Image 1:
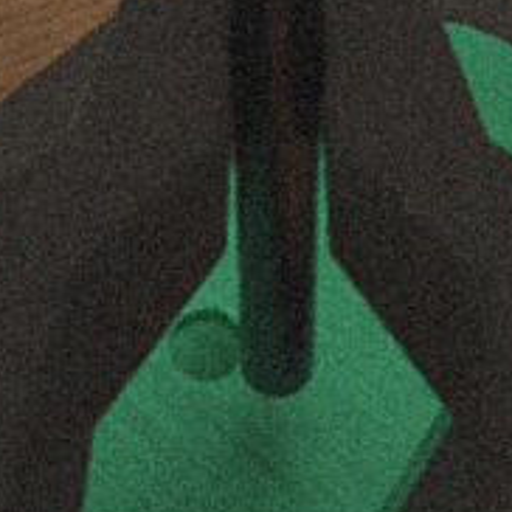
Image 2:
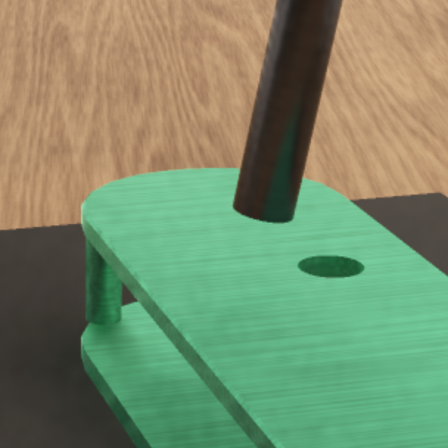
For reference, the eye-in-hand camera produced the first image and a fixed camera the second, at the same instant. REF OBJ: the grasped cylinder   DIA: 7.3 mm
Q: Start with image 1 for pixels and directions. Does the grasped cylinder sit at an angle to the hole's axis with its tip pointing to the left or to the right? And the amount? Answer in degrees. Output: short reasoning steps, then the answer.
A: Tip at [277, 362]
30 mm back along its center line: [277, 131]
If it were straight, that would be at [314, 173]
The difference has a component of 42.5 px to the left
At about 12.52 px/mm, that's 42.5 / 12.52 = 3.4 mm
Its back end leans asin(3.4 / 30) = 7° that way, so its tip points to the right
Answer: Right, 7°
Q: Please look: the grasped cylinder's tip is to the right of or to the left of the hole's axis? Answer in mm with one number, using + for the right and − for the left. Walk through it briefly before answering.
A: Tip at [277, 362], hole at [206, 343]
Gap along the axis ≈ 7.4 mm
Pushed straight in, it lands at [270, 399]
Its miss has a component of 70.9 px to the right
Scale that way ≈ 9.71 px/mm
Offset = 70.9 / 9.71 = 7.3 mm
Answer: +7.3
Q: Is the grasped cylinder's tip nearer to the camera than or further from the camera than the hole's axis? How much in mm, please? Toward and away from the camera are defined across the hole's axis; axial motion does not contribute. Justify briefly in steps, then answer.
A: Image 1: tip at [277, 362], hole at [206, 343]
Image 2: tip at [263, 211], hole at [330, 266]
Let g be the gap along the axis, d the offset away from image 1's camera, and s the offset to the right in image 1
s ≈ 7.3 mm
In image 1 it looks -1.0 mm out along the axis: 0.46 g + 0.88 d - 0.06 s = -1.0
In image 2 it looks 6.0 mm out along the axis: 0.94 g - 0.21 d - 0.27 s = 6.0
Solving: g = 7.5 mm, d = -4.5 mm
Answer: Nearer, 4.5 mm
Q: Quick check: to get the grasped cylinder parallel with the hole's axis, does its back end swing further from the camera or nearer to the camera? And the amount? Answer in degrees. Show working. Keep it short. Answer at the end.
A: Tip at [277, 362]
30 mm back along its center line: [277, 131]
If it were straight, that would be at [314, 173]
The difference has a component of 39.8 px further from the camera
At about 10.19 px/mm, that's 39.8 / 10.19 = 3.9 mm
Its back end leans asin(3.9 / 30) = 7° that way, so its tip points nearer to the camera
Answer: Nearer, 7°
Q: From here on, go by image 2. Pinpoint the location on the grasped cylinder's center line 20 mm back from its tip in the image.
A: [299, 45]
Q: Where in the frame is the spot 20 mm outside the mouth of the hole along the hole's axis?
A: [338, 102]
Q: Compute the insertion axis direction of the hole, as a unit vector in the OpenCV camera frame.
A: [0.01, 0.94, 0.35]
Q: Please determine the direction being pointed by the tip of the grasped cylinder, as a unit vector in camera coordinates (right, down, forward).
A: [-0.17, 0.92, 0.36]
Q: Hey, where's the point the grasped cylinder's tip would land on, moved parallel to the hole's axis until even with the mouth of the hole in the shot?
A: [260, 271]
